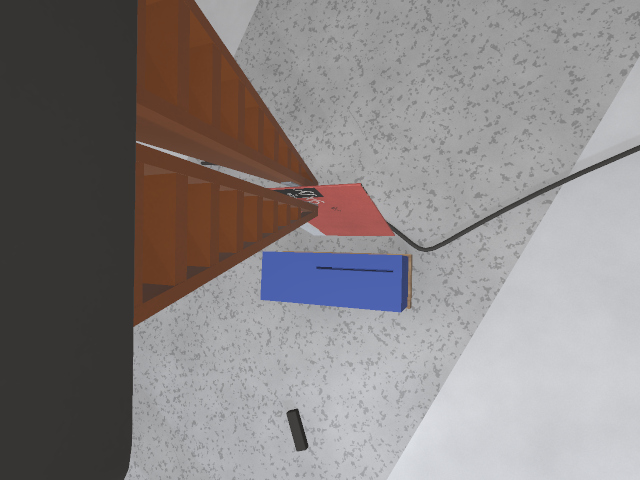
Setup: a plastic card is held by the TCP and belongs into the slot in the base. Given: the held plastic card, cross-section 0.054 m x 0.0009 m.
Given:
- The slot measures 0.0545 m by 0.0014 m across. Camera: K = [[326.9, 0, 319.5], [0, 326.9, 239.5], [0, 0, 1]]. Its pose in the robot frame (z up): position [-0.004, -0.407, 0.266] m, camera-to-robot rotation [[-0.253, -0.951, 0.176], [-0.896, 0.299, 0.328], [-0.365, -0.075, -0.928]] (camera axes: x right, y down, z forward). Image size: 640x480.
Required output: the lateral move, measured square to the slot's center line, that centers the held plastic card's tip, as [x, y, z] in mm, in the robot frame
[-20.2, 9.9, 0.0]
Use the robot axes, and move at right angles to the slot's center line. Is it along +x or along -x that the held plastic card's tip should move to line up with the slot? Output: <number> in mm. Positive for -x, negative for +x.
20
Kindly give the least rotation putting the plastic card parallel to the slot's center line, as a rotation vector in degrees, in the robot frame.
[-2, -8, 0]
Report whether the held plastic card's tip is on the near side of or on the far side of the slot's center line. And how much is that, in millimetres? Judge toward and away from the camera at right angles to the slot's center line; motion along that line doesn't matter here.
1 mm to the near side
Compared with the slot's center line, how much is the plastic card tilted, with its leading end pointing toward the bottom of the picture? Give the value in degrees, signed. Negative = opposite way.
8.1
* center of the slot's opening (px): (352,269)
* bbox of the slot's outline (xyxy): [317, 266, 391, 272]
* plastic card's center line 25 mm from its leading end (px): (341,225)
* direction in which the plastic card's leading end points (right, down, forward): [0.36, 0.22, 0.91]
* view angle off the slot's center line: 15.7 deg
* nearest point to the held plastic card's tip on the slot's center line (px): (347,269)
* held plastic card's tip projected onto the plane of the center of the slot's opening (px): (358,237)
